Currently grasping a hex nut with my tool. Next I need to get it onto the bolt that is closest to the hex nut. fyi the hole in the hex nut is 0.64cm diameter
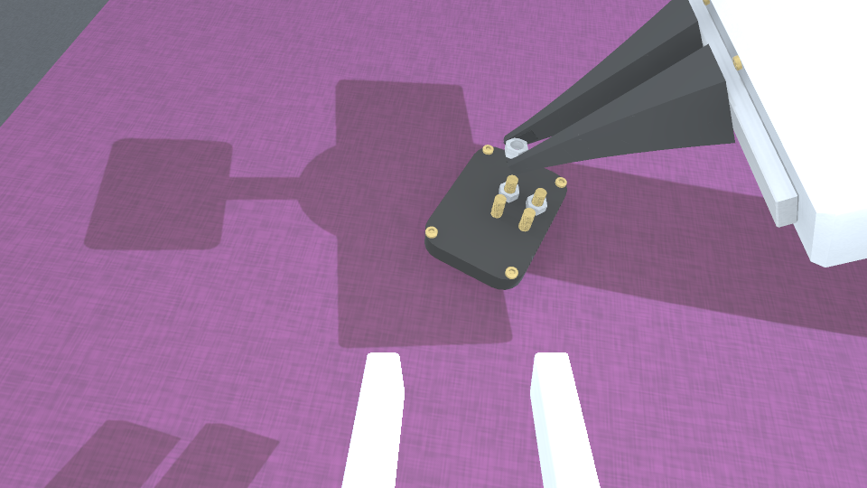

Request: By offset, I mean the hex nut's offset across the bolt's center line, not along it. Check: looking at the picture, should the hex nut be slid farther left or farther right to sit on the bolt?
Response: Farther right
